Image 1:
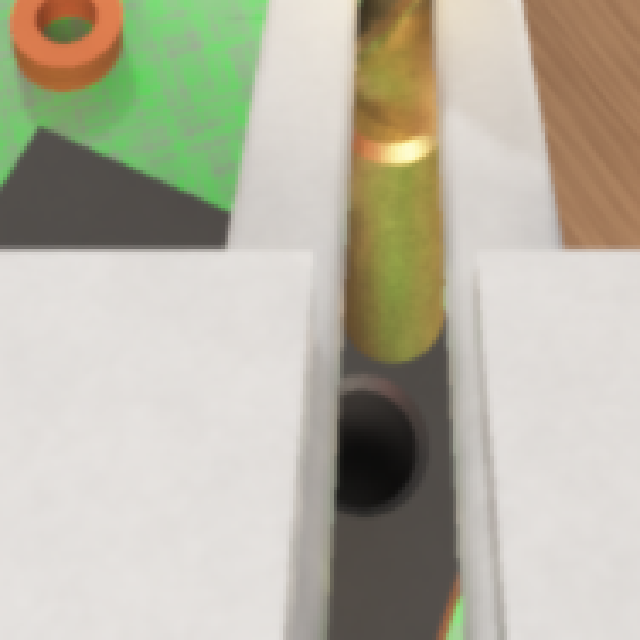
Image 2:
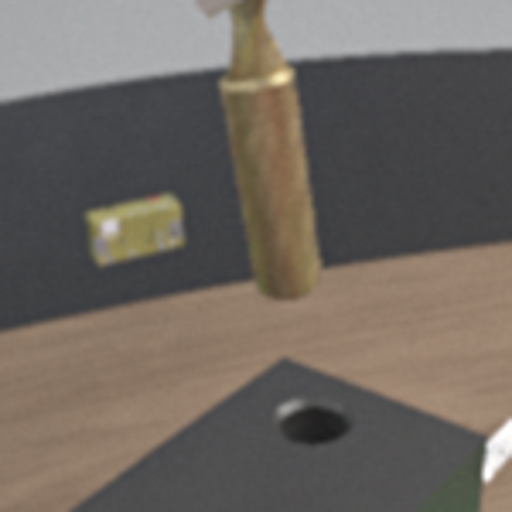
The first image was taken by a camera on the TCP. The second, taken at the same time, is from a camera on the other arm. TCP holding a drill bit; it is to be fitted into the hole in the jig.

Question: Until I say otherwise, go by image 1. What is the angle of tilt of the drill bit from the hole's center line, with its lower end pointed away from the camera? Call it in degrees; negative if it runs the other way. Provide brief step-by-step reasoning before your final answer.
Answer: Lower end at [392, 316]
50 mm back along its center line: [392, 38]
If it were straight, that would be at [456, 83]
The difference has a component of 26.5 px away from the camera
At about 10.09 px/mm, that's 26.5 / 10.09 = 2.6 mm
Its top leans asin(2.6 / 50) = 3° that way, so its lower end points towards the camera
=> -3
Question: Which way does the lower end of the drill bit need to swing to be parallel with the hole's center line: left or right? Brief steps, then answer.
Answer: Lower end at [392, 316]
50 mm back along its center line: [392, 38]
If it were straight, that would be at [456, 83]
The difference has a component of 74.6 px left
At about 11.42 px/mm, that's 74.6 / 11.42 = 6.5 mm
Its top leans asin(6.5 / 50) = 7° that way, so its lower end points right
=> Left
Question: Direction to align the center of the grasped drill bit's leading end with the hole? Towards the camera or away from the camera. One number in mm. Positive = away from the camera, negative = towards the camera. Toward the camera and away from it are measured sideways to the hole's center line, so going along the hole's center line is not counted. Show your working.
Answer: Image 1: lower end at [392, 316], hole at [364, 444]
Image 2: lower end at [289, 287], hole at [313, 420]
Let g be the gap along the axis, d the offset away from image 1's camera, and s the offset to the right in image 1
s ≈ -0.8 mm
In image 1 it looks 12.7 mm out along the axis: 0.32 g + 0.95 d + 0.01 s = 12.7
In image 2 it looks 23.5 mm out along the axis: 0.82 g + 0.3 d + 0.49 s = 23.5
Solving: g = 27.7 mm, d = 4.1 mm
=> -4.1
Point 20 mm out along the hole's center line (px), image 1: [381, 381]
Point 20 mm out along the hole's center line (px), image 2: [311, 328]
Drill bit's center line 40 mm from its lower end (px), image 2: [256, 72]
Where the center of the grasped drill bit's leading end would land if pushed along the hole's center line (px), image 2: [293, 416]
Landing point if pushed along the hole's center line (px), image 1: [367, 408]
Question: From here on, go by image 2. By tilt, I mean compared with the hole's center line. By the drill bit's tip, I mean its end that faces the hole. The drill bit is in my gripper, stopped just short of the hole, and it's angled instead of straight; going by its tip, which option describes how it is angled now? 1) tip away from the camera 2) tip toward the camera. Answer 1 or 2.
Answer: 1
